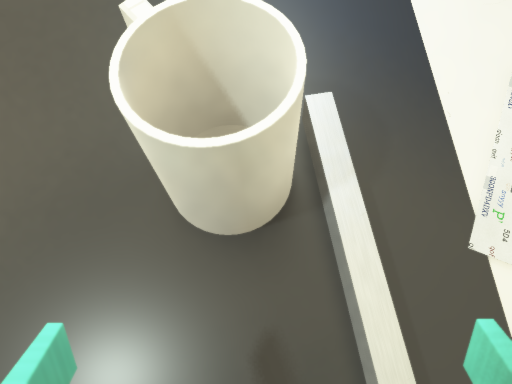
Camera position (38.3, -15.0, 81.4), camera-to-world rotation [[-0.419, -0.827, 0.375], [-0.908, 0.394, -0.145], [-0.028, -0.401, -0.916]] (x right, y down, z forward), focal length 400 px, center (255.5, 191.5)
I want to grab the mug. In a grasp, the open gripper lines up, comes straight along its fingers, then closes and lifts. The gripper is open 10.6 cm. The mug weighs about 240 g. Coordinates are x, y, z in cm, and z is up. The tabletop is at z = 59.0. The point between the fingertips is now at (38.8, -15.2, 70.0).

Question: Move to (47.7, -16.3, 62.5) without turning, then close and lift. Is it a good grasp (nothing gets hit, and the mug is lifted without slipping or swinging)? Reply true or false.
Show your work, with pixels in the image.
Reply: Open fingertips: (114, 180) and (315, 177)
Their height above the table: 3.5 cm
Way in: clear.
The fingers overlap it by 3.3 cm from their tips.
Width at the pads: 6.9 cm
Once gripped, the pads press on it about 20° from head-on.
Weight: about 240 g
Center of mass: (215, 130)
The pads can hold that.
Answer: true

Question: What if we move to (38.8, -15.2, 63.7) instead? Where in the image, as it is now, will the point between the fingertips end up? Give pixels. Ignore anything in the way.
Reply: (267, 352)
